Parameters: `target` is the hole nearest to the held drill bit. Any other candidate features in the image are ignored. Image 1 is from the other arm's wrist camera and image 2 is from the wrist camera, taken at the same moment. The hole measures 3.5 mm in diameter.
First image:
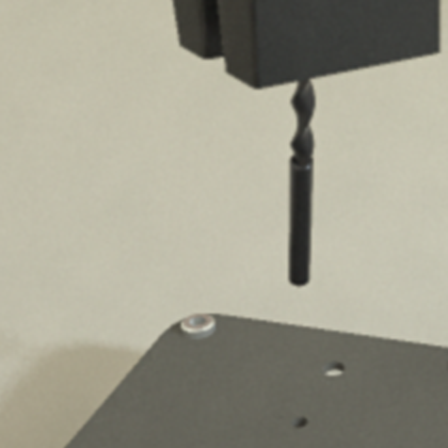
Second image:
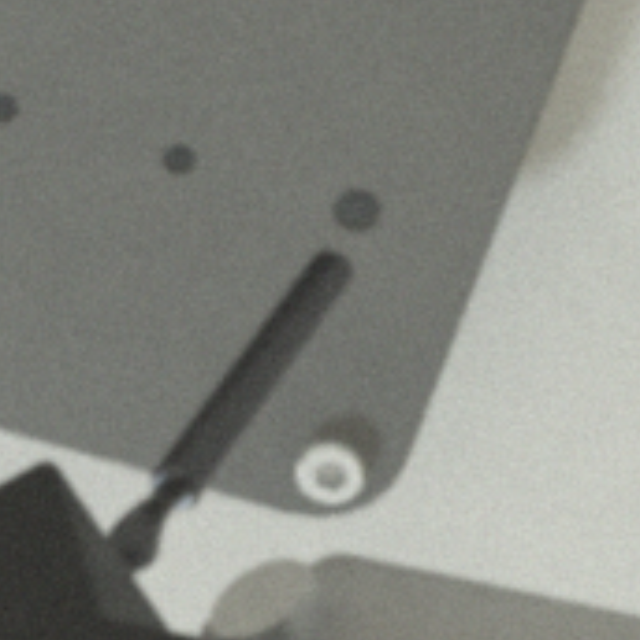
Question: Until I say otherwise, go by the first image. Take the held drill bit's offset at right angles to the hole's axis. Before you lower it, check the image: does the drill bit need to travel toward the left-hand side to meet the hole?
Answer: No
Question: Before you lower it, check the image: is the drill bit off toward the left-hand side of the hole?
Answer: Yes
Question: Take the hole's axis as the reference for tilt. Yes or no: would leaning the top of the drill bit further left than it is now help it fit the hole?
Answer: yes
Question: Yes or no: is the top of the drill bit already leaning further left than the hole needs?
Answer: no
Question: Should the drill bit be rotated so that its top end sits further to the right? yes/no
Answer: no
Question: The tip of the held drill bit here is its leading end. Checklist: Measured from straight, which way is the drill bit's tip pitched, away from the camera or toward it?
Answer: The tip is pitched 23° away from the camera.
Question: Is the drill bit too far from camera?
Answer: No
